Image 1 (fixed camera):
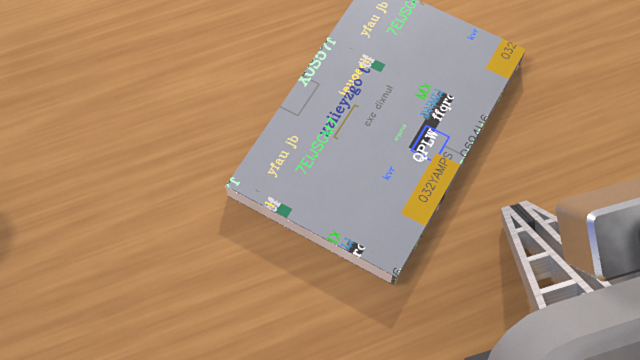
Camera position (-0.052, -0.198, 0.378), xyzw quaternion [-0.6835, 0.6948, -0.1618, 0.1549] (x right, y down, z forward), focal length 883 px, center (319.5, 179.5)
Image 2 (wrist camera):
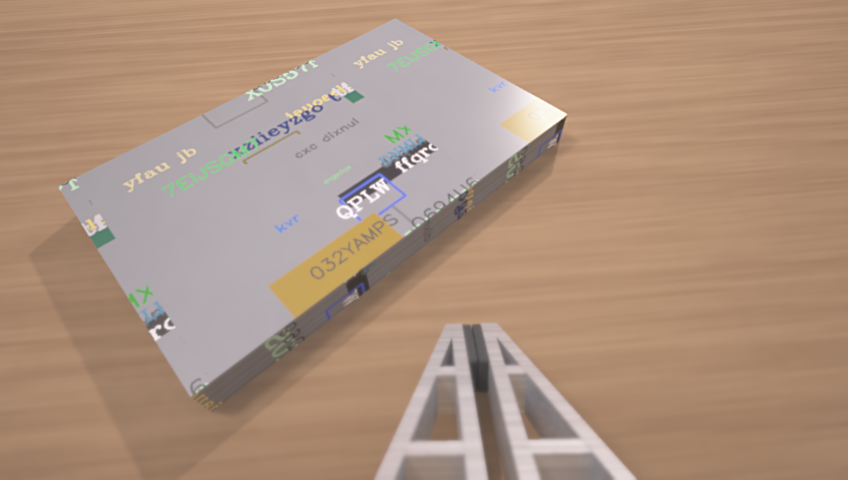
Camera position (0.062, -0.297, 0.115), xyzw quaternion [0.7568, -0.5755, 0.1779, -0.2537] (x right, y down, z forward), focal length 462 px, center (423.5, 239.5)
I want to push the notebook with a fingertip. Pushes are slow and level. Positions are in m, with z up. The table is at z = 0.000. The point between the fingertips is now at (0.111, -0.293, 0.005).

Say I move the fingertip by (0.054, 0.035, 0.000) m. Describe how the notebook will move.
It slides, and turns counterclockwise by about 15° (seen from above).

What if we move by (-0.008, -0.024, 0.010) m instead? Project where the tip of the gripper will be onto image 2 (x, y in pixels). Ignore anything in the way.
(573, 380)
